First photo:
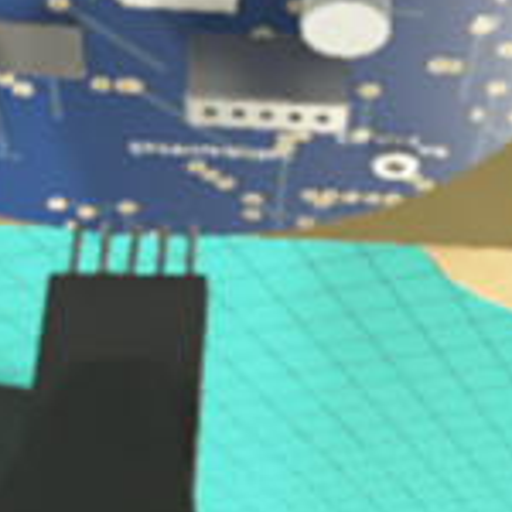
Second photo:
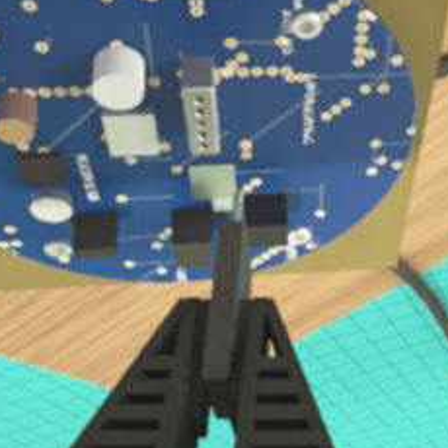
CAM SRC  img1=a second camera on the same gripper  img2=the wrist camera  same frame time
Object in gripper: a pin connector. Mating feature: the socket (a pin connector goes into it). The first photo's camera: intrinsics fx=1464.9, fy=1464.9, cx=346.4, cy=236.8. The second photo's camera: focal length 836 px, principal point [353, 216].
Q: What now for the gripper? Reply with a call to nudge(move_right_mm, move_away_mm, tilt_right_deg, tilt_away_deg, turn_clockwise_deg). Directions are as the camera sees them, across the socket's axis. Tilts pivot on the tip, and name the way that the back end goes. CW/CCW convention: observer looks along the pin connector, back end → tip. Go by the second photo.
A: nudge(-5.5, -11.0, 7, 0, 4)
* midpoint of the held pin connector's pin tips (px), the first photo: [136, 225]
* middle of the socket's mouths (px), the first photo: [266, 115]
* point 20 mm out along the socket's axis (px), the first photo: [258, 313]
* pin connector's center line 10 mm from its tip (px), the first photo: [126, 318]
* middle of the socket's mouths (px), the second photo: [201, 124]
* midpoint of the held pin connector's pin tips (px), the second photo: [240, 213]
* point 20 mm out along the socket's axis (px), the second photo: [203, 229]
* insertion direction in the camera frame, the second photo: [-0.12, -0.80, 0.59]
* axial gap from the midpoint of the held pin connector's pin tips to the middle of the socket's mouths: 9.1 mm
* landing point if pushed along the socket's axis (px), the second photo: [238, 169]
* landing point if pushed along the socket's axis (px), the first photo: [143, 141]

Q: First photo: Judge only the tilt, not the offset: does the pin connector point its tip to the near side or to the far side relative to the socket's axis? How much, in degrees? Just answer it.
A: 7° to the far side

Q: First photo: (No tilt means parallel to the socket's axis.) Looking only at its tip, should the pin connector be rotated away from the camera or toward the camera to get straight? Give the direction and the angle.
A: Toward the camera, 7°
